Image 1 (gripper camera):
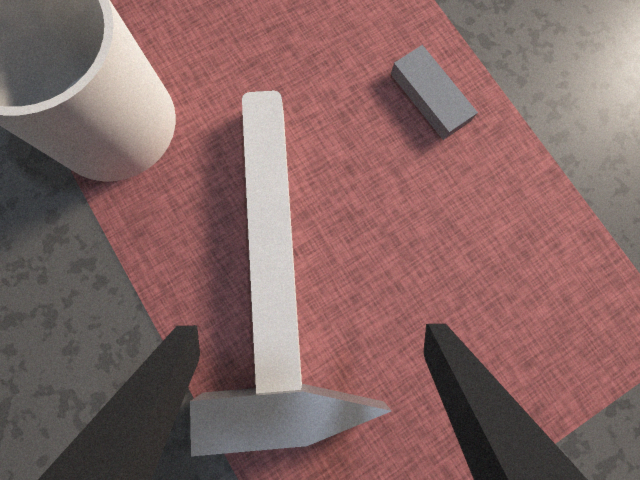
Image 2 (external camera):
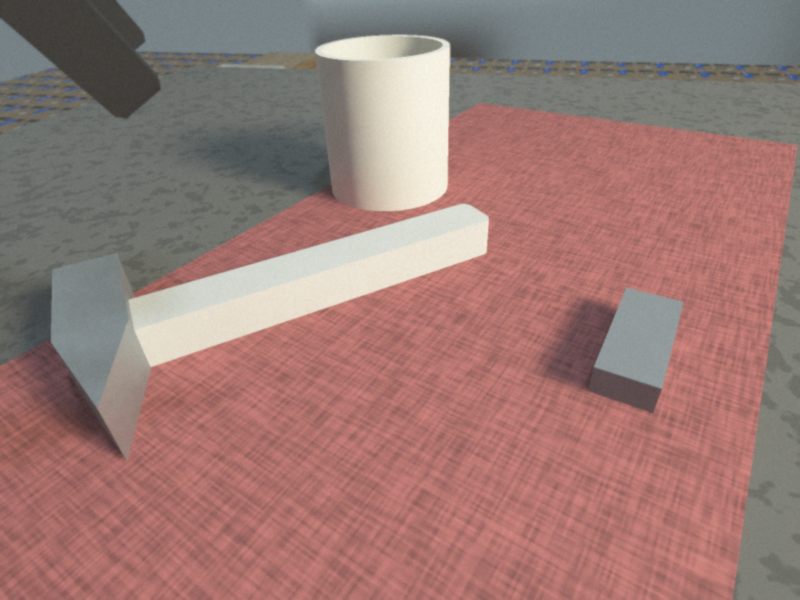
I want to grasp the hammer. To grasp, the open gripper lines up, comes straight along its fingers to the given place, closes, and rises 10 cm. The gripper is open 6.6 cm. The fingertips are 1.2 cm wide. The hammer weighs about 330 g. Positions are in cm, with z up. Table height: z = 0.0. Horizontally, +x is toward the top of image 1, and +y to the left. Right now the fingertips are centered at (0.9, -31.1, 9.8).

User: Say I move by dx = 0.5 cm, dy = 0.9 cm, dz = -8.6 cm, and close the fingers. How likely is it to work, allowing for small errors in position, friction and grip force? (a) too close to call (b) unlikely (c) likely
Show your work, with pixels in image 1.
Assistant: Open fingertips: (226, 320) and (360, 319)
Their height above the table: 1.2 cm
Way in: clear.
The fingers overlap it by 1.0 cm from their tips.
Width at the pads: 2.2 cm
Once gripped, the pads press on it about 5° from head-on.
Weight: about 330 g
Center of mass: (274, 396)
The pads can hold that.
Answer: c

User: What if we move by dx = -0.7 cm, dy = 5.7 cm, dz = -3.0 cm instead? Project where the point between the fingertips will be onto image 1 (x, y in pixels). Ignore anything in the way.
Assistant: (151, 355)

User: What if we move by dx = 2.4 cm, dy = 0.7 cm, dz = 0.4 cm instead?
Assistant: (288, 255)

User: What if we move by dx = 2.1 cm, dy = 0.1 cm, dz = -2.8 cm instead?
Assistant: (308, 277)
